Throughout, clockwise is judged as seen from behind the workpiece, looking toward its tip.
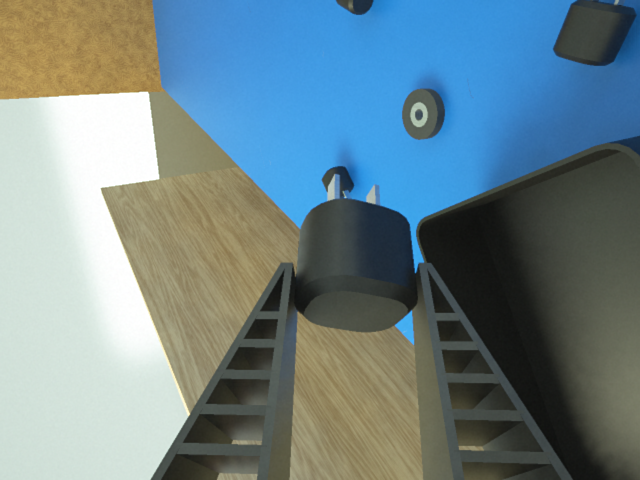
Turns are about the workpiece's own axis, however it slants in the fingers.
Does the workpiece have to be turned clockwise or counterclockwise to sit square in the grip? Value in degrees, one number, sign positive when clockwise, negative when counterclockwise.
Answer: -21

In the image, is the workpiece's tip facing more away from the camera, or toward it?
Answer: away

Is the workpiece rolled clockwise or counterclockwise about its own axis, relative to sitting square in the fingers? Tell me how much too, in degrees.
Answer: clockwise, 21°
